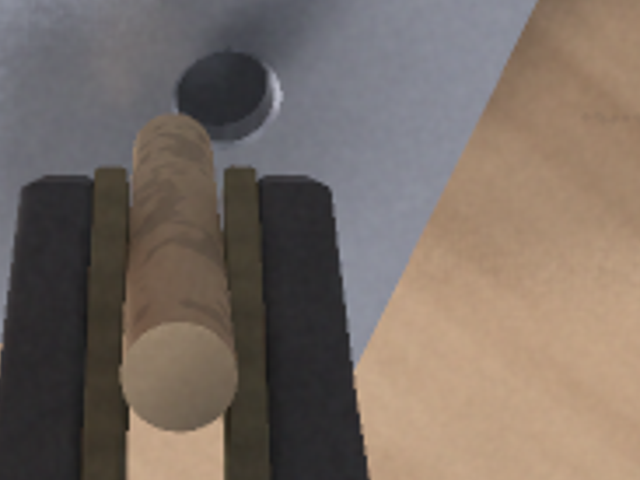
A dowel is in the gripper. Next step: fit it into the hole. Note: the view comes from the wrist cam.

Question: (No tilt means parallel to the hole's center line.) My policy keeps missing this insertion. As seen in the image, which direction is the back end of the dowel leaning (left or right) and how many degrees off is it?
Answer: Left, 3 degrees
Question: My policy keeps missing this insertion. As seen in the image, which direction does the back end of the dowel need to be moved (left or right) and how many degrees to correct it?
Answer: Right, 3 degrees
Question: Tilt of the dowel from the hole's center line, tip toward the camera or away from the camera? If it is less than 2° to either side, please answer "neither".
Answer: Away
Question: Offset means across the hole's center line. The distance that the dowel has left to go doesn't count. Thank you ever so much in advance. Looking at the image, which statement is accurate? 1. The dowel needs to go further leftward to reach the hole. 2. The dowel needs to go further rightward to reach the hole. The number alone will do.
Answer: 2
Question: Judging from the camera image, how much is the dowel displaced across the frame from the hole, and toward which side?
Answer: 4.2 mm toward the left
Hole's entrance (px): (226,99)
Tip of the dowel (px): (172,151)
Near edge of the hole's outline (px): (214,55)
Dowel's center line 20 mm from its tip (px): (176,266)
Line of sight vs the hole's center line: 25°
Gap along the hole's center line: 3.7 mm
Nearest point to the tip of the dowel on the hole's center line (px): (234,123)
